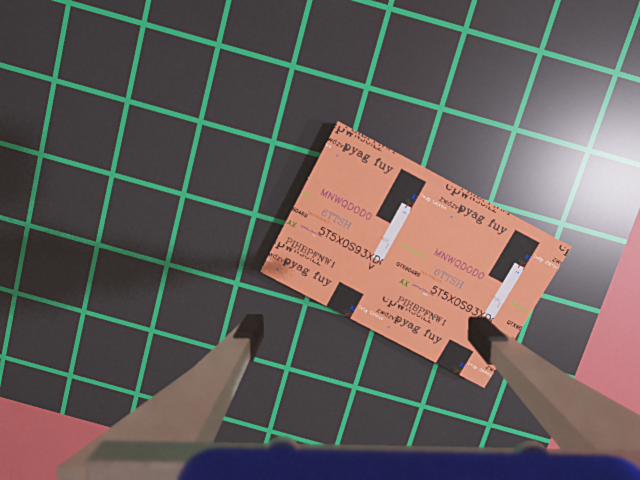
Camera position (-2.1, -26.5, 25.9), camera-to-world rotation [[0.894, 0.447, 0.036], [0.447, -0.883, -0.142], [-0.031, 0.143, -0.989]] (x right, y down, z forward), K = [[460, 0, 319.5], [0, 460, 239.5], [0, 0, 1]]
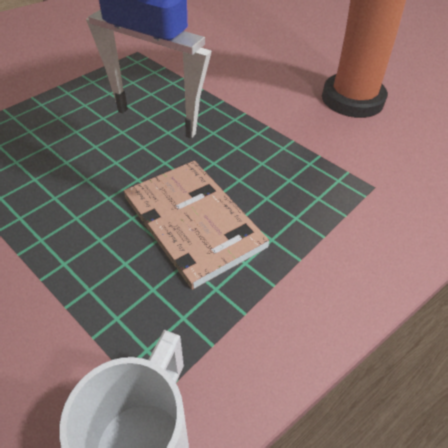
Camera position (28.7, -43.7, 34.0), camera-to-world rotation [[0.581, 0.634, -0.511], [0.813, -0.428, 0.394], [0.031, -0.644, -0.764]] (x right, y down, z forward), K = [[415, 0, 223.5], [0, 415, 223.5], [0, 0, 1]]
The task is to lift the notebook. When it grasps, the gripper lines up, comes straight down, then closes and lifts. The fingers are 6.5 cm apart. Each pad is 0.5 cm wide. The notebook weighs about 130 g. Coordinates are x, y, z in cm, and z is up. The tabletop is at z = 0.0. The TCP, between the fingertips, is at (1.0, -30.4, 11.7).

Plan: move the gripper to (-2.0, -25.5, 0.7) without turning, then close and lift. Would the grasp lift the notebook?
No

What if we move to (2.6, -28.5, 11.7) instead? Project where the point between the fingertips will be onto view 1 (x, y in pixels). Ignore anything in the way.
(438, 295)

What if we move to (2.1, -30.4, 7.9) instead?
(383, 308)

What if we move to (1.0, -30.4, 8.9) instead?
(360, 302)

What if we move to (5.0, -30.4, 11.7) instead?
(474, 381)
